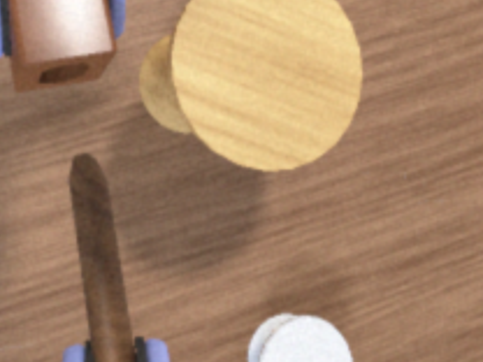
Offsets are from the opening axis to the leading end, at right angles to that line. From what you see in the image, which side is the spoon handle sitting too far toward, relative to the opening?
The right
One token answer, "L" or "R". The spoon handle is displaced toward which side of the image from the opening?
R
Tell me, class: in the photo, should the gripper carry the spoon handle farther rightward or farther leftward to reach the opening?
It should carry it farther leftward.
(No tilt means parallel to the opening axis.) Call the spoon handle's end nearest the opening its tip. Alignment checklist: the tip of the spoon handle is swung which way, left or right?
right
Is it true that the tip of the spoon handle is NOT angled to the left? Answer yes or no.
yes
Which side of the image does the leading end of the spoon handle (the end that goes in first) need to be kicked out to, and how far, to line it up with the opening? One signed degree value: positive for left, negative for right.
1.8°
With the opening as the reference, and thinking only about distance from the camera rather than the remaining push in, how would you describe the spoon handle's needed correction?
Further from the camera
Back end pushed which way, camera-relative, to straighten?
Away from the camera.
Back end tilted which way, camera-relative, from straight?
Toward the camera.
